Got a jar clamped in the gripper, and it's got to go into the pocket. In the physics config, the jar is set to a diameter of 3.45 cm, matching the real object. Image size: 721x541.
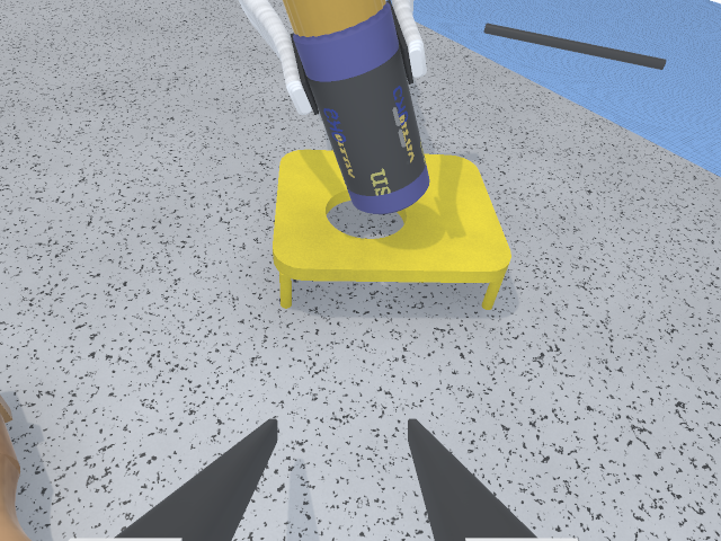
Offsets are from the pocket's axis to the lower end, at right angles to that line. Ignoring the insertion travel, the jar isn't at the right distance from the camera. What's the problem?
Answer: It's too close to the camera.
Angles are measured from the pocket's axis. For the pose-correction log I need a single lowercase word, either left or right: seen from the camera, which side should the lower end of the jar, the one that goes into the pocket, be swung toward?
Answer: left
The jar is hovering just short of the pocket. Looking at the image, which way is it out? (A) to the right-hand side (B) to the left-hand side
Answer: A
